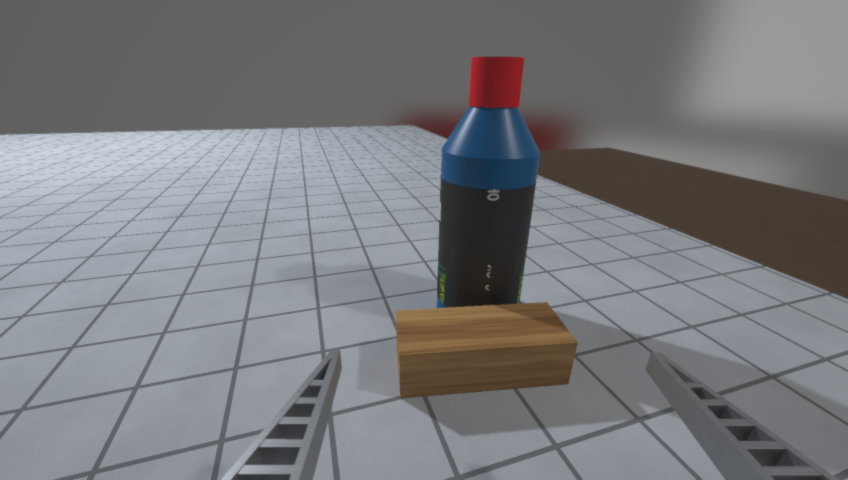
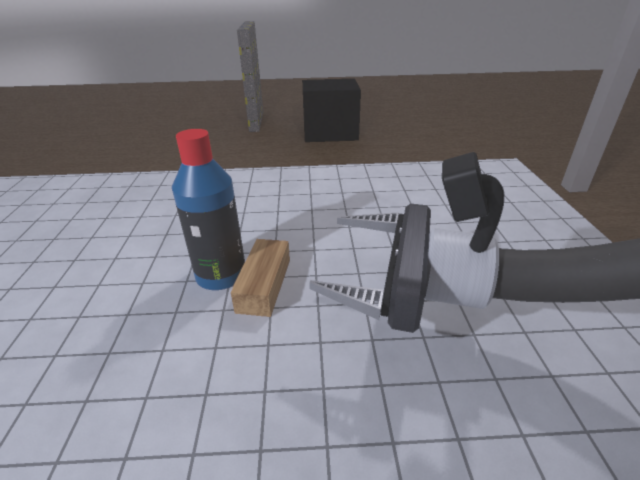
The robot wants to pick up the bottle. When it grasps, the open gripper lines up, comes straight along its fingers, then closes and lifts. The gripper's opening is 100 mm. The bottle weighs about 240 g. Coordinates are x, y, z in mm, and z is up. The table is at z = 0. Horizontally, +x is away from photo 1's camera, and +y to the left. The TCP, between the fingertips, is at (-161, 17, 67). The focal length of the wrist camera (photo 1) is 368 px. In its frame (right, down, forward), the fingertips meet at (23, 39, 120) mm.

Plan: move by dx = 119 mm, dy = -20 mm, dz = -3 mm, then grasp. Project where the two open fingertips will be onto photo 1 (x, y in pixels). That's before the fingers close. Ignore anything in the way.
(412, 229) and (571, 231)

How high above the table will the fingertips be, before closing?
65 mm

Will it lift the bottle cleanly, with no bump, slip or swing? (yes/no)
yes
